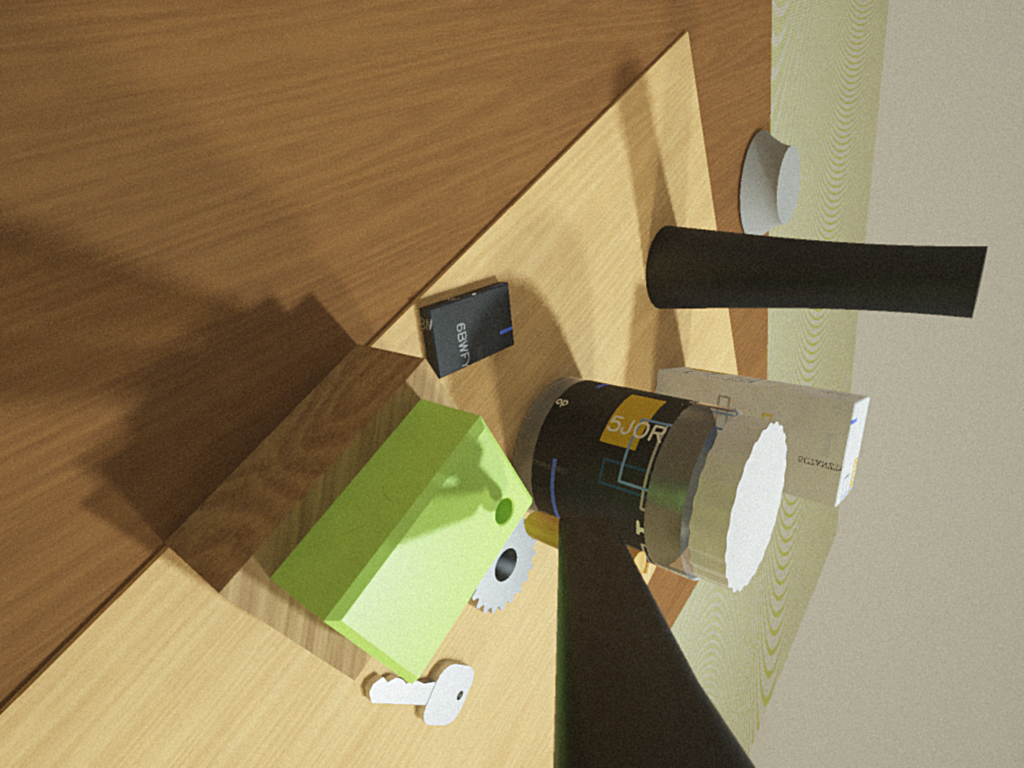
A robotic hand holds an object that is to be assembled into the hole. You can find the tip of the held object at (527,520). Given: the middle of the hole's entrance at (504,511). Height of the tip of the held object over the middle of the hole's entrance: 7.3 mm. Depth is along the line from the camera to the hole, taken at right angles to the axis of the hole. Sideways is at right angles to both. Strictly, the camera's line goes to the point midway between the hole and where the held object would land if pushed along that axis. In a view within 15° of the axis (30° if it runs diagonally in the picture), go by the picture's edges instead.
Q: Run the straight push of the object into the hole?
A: Yes. It's lined up and straight, so push it straight in.
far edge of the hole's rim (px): (512,514)
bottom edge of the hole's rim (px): (499,524)
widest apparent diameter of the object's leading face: 13 px
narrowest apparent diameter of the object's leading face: 7 px
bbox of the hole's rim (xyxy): [495, 498, 513, 524]
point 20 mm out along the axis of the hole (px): (570,538)
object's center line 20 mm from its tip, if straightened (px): (597,549)
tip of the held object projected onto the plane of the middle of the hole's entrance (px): (504,511)
